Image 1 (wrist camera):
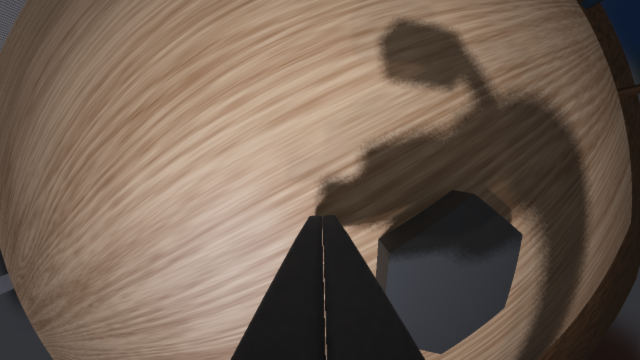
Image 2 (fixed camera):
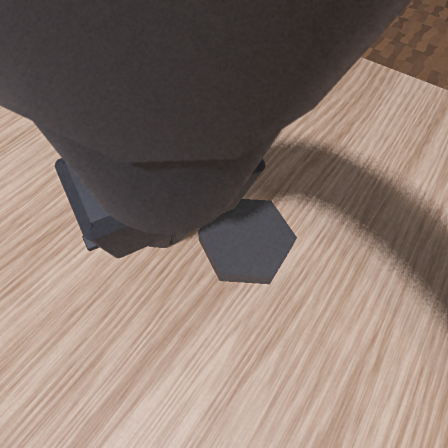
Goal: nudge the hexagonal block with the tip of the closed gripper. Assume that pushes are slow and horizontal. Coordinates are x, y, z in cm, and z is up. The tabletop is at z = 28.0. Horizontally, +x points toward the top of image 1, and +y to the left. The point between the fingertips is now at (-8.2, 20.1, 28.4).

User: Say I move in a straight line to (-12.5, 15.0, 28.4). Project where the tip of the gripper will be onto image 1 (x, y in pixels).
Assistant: (420, 299)

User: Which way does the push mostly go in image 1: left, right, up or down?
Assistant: right

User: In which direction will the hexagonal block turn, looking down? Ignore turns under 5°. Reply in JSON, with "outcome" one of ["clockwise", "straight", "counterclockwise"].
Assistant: {"outcome": "counterclockwise"}
